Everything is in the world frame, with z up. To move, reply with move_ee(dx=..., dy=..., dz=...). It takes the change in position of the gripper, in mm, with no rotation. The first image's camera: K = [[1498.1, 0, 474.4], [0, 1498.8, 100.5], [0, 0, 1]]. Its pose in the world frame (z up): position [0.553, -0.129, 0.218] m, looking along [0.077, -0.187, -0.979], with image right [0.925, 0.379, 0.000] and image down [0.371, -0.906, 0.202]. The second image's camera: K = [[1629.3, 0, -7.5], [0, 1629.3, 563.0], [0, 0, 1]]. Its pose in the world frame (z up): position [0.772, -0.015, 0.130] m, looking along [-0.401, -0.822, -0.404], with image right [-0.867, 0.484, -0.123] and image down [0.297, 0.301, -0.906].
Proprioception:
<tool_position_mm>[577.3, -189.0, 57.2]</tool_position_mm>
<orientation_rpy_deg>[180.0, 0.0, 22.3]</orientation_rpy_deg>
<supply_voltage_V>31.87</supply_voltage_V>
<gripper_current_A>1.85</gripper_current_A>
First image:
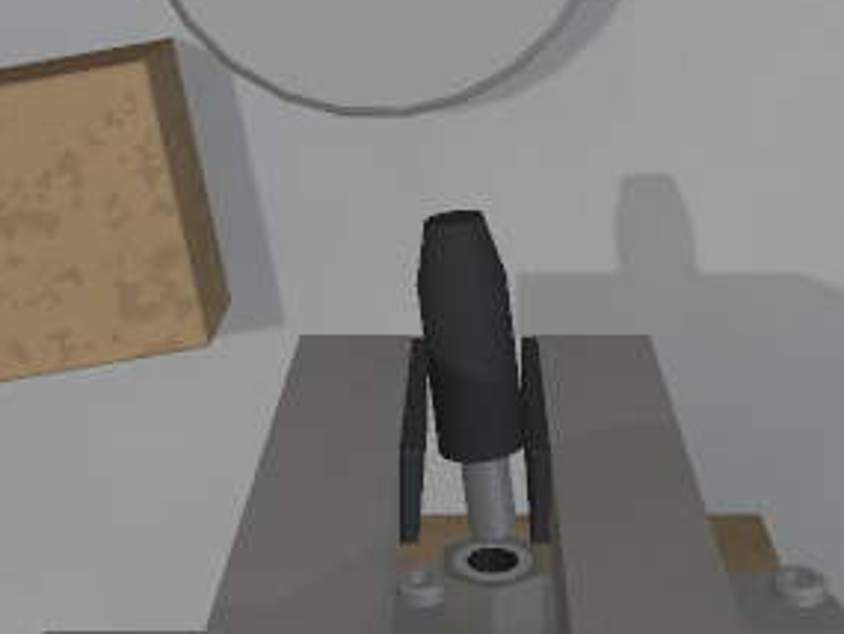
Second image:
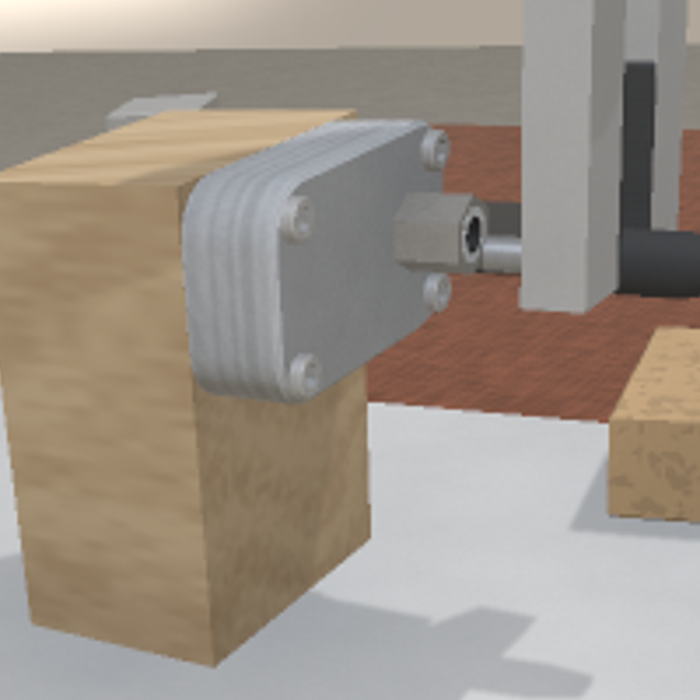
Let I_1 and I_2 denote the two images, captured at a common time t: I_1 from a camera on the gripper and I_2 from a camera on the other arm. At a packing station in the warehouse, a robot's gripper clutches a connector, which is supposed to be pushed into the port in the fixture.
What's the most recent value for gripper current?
1.85 A
